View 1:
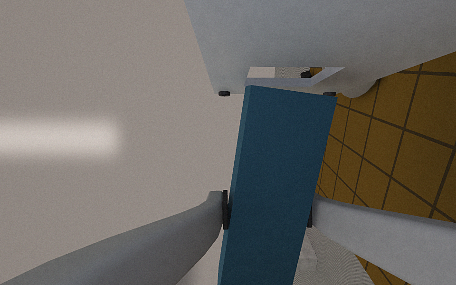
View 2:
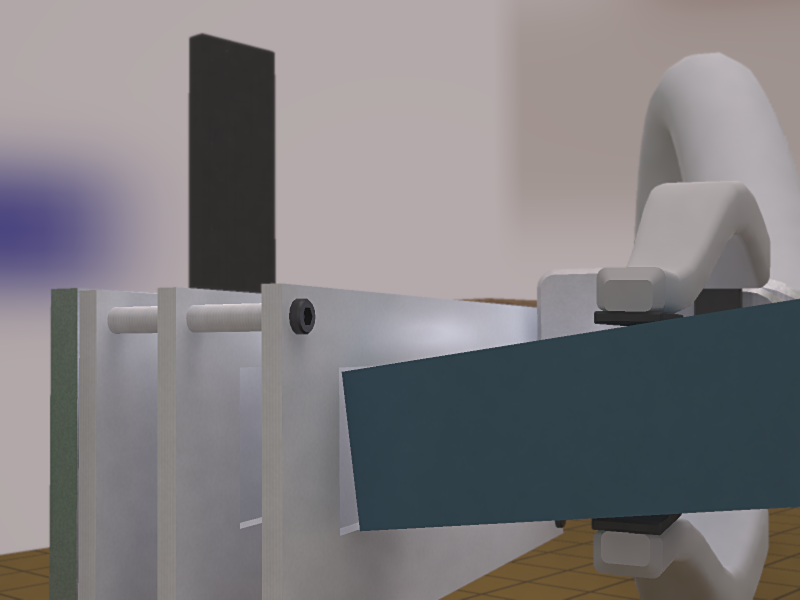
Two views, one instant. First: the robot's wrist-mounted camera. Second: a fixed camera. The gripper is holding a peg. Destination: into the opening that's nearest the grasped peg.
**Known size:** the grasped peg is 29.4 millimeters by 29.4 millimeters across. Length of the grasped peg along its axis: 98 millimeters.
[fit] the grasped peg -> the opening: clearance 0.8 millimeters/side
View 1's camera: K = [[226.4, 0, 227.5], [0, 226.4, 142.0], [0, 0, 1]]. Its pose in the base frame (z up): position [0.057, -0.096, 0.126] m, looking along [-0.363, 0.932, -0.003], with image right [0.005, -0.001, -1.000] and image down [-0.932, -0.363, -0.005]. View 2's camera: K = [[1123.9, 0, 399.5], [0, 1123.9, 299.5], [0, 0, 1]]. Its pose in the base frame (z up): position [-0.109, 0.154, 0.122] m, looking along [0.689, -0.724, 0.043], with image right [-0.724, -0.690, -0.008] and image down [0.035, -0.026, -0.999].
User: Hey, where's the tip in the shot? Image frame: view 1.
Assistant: (284, 90)

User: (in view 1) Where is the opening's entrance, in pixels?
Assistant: (285, 78)

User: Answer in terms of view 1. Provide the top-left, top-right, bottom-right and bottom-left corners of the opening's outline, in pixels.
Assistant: (250, 66), (345, 67), (310, 86), (243, 86)

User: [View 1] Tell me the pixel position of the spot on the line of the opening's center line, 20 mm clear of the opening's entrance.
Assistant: (284, 129)

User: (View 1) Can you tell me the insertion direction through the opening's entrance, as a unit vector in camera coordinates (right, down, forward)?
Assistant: [0.00, -1.00, -0.04]

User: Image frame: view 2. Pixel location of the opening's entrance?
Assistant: (376, 444)

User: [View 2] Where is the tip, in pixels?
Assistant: (396, 444)

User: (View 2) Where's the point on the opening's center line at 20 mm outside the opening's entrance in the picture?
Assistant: (471, 447)

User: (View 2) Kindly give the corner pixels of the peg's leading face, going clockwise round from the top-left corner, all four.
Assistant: (341, 371), (429, 366), (447, 509), (360, 531)

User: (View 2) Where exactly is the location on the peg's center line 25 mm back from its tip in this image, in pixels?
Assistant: (507, 432)

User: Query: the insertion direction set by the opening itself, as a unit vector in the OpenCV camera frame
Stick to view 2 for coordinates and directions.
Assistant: [-0.91, 0.02, 0.42]

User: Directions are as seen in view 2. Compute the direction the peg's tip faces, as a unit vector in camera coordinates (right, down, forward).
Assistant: [-0.81, 0.16, 0.57]

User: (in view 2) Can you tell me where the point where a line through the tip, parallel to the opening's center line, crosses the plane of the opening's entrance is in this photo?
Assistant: (375, 443)

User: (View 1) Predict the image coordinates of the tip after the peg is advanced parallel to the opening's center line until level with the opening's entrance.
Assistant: (284, 78)

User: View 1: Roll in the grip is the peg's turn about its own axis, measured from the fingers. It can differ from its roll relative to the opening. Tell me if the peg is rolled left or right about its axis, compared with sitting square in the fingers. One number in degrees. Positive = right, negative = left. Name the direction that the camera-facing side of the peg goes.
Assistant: -1

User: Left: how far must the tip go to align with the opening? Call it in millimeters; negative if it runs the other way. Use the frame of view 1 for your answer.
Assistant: 0

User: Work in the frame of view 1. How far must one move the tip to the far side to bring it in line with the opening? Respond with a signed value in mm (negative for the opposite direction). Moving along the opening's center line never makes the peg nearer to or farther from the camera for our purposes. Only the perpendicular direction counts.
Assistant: 0

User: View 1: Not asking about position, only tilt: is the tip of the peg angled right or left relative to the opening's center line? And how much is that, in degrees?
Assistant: 10 degrees right

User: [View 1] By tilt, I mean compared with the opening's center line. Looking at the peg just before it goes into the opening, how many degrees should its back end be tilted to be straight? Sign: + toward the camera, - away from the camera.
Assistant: +9°

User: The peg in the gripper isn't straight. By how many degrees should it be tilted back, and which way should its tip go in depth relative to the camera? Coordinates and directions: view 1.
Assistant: 9°, tip away from the camera

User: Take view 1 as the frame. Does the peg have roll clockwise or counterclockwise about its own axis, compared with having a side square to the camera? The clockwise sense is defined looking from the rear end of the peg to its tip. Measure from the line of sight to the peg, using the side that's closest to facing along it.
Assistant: Clockwise
